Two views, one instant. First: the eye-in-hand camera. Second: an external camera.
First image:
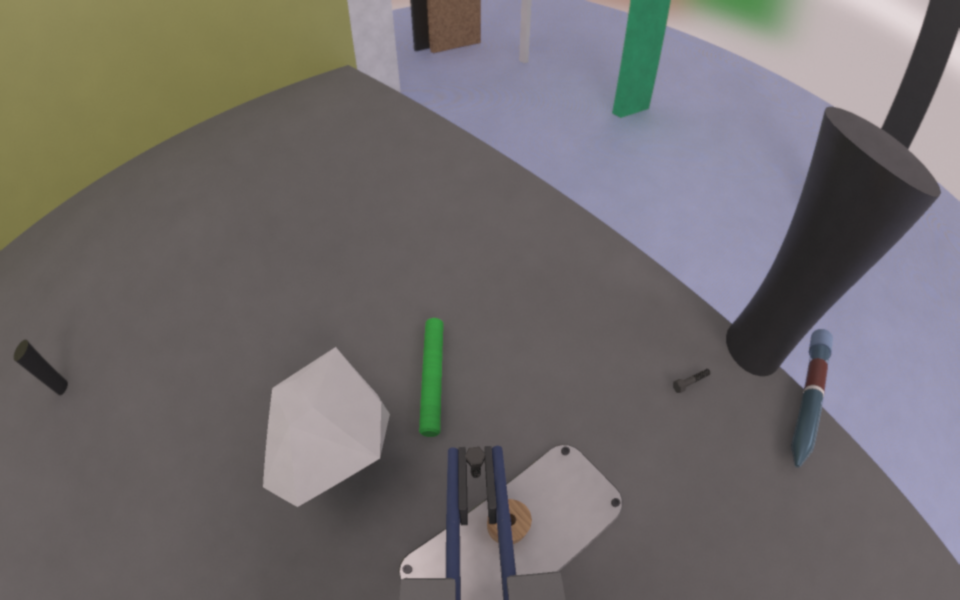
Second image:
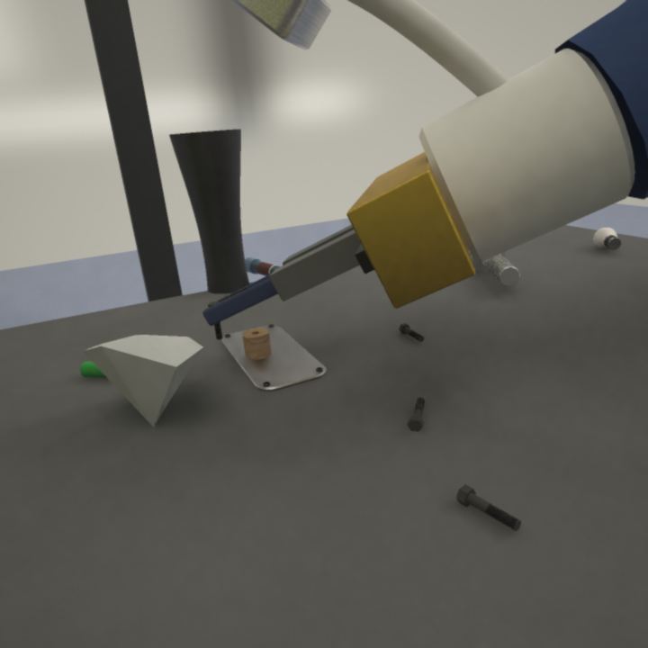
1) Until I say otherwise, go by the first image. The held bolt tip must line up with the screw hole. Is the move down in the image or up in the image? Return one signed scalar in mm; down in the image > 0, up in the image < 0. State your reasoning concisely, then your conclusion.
Lower end at (475, 473), screw hole at (509, 519)
Gap along the axis ≈ 1.1 mm
Pushed straight in, it lands at (475, 474)
Its miss has a component of 45.9 px up in the image
Scale that way ≈ 2.49 px/mm
Offset = 45.9 / 2.49 = 18.4 mm
Final answer: +18.4
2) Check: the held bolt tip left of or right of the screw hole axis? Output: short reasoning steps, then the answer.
Lower end at (475, 473), screw hole at (509, 519)
Gap along the axis ≈ 1.1 mm
Pushed straight in, it lands at (475, 474)
Its miss has a component of 33.2 px left
Scale that way ≈ 2.65 px/mm
Offset = 33.2 / 2.65 = 12.5 mm
Final answer: Left
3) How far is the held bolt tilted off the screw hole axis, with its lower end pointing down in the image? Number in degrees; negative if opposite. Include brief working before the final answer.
Lower end at (475, 473)
20 mm back along its center line: (475, 457)
If it were straight, that would be at (475, 457)
The difference has a component of 0.0 px down in the image
At about 2.72 px/mm, that's 0.0 / 2.72 = 0.0 mm
Its top leans asin(0.0 / 20) = 0° that way
Final answer: 0
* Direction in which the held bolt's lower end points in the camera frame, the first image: [0.00, 0.64, 0.77]
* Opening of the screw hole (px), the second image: (255, 332)
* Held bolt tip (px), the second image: (219, 338)
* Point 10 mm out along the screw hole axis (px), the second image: (253, 317)
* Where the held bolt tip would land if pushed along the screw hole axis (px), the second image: (219, 340)
